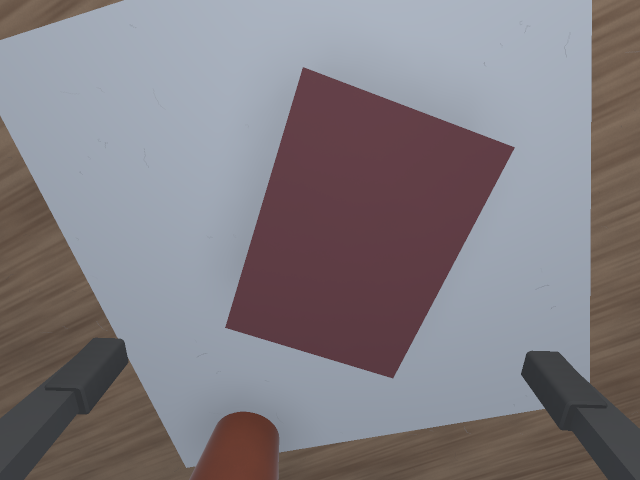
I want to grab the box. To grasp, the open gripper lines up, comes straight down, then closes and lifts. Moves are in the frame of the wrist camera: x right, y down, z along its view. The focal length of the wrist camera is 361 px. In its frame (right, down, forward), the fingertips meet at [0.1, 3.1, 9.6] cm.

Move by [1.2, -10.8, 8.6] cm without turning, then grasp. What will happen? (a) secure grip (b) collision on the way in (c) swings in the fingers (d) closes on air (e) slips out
e
